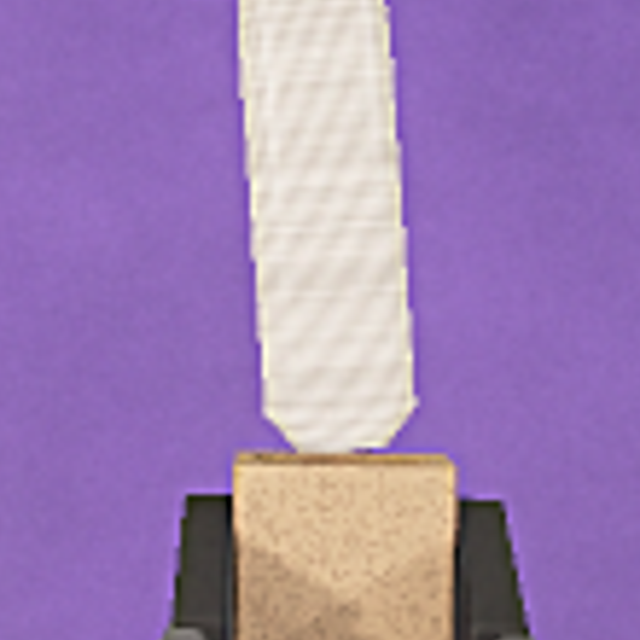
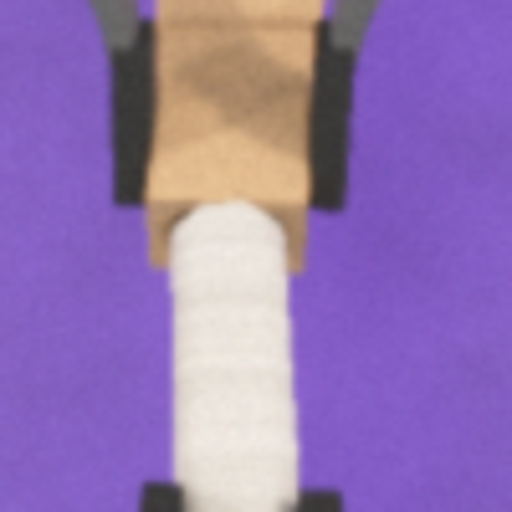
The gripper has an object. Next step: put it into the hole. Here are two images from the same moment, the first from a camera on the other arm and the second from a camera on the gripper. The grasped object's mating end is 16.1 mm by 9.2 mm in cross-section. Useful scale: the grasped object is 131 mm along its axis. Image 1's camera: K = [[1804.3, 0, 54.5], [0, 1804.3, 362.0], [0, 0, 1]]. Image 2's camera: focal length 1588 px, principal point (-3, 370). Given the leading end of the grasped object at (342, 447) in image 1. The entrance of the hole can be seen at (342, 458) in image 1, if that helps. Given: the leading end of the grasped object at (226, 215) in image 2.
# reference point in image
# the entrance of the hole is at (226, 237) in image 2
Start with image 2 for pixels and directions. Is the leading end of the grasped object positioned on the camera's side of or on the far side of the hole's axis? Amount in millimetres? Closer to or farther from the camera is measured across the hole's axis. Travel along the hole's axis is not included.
camera's side, 7.8 mm

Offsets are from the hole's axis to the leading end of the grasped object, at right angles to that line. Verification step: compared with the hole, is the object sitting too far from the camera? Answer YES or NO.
NO

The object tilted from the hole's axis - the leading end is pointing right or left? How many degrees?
left, 5°
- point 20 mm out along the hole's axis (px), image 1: (343, 282)
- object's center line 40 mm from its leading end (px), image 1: (316, 79)
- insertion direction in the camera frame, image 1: [0.00, 1.00, 0.05]
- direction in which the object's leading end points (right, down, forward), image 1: [0.08, 1.00, 0.04]
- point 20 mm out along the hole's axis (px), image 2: (219, 344)
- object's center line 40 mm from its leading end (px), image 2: (235, 446)
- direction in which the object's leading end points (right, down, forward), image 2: [0.05, -0.83, 0.56]
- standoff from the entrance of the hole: 2.0 mm
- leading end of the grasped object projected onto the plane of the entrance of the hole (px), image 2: (227, 204)
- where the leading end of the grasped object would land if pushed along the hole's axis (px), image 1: (342, 465)

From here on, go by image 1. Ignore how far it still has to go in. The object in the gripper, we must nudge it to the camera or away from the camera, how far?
Away from the camera, 7.8 mm.
